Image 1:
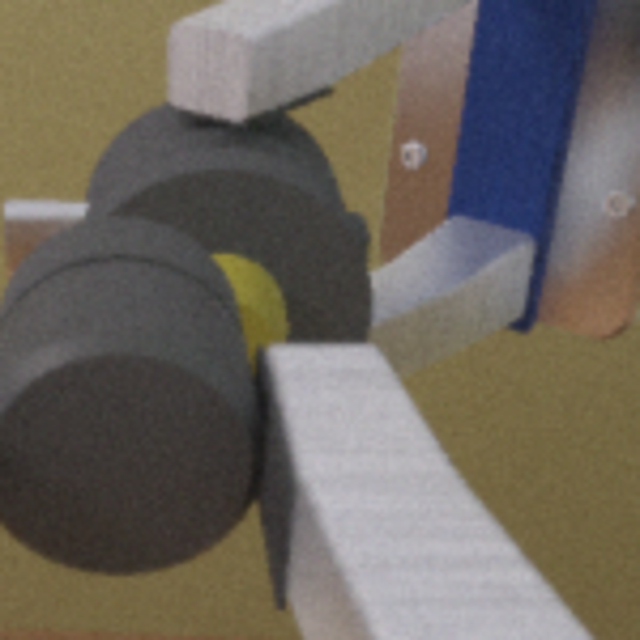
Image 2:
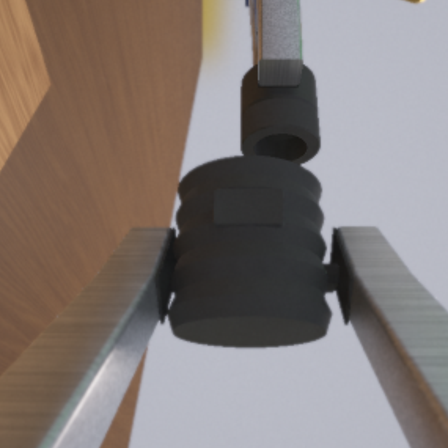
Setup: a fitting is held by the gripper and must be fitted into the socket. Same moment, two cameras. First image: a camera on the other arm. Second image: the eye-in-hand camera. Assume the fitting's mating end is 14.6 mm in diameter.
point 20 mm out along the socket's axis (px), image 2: (282, 213)
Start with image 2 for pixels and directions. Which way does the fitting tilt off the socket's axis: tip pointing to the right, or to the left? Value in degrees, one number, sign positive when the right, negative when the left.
0
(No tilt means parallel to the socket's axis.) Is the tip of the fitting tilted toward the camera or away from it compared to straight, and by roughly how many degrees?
Away from the camera, 2°
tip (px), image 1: (221, 345)
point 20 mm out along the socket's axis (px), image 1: (119, 243)
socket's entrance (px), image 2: (280, 149)
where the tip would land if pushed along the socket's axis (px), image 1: (231, 405)
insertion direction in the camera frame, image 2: [0.00, -0.91, 0.42]
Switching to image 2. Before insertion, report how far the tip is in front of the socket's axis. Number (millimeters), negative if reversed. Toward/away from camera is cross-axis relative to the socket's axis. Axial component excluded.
11.4
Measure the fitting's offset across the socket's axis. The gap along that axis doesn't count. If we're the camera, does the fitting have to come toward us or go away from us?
away from us
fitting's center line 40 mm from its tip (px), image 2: (249, 330)
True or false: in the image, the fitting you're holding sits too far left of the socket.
True
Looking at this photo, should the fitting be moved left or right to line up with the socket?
It should be moved right.
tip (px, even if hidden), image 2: (249, 167)
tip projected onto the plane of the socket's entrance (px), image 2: (249, 126)
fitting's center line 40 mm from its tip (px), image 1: (211, 209)
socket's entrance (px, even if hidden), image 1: (119, 326)
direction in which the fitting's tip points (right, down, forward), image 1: [-0.04, 0.44, -0.90]
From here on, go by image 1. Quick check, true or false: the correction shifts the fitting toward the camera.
True
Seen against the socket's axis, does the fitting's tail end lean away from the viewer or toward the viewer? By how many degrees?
0 deg
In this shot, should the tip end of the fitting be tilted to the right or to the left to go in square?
It should be tilted to the right.
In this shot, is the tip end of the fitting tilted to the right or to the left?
It's tilted to the left.
